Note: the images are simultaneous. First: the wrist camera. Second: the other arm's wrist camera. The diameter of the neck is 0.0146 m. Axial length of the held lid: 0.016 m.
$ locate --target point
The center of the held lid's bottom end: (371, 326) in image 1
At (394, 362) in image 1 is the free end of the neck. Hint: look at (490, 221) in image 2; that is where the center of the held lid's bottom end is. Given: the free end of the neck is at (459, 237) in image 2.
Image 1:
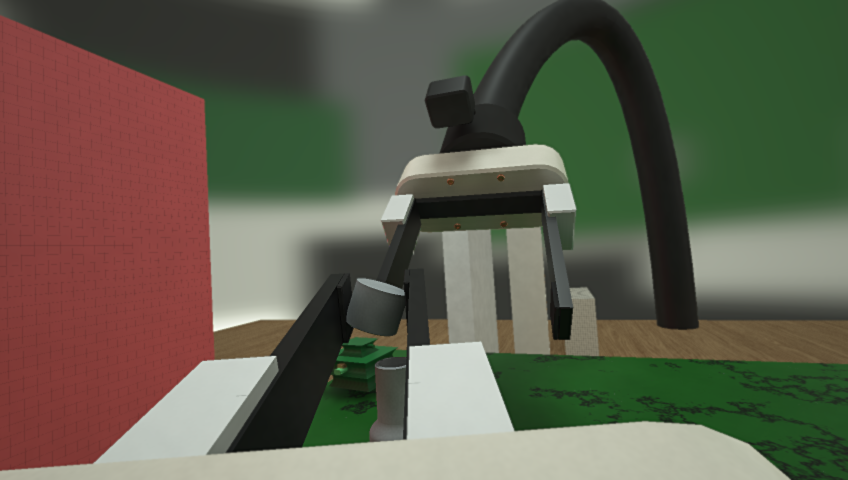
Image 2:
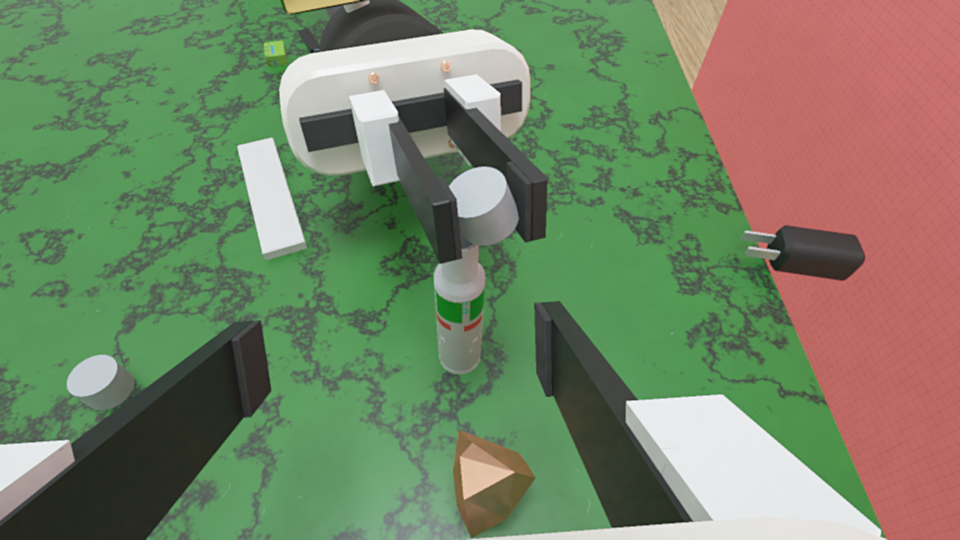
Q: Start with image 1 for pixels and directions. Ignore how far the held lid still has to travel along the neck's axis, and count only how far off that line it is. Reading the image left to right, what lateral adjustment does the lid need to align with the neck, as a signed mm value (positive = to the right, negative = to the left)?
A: +8.0 mm
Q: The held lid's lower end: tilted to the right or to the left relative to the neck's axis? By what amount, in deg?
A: Left, 20.3°
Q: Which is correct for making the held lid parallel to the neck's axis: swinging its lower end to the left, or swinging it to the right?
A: Right
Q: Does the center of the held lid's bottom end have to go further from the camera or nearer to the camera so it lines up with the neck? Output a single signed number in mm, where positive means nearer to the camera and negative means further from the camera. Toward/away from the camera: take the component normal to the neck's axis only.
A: 7.9
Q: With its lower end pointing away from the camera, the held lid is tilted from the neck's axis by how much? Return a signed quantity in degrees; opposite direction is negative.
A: 4.8
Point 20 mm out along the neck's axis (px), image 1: (391, 307)
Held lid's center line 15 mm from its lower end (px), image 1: (382, 288)
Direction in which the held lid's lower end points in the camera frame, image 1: [-0.29, 0.96, -0.01]
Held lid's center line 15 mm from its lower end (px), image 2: (476, 193)
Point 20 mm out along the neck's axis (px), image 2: (459, 197)
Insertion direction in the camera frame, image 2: [-0.01, 0.62, 0.78]
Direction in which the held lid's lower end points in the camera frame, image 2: [0.33, 0.53, 0.78]
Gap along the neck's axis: 12.4 mm
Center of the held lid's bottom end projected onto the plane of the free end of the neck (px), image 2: (488, 244)
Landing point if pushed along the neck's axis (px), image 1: (372, 358)
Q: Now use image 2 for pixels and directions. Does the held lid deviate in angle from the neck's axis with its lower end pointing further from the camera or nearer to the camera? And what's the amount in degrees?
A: Further, 5.3°
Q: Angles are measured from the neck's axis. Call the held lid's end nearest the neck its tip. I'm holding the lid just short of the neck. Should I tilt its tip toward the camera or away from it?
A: Toward the camera.
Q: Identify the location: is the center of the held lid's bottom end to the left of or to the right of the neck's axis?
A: Right
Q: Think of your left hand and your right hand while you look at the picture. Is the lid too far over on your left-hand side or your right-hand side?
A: It's too far over on the right-hand side.
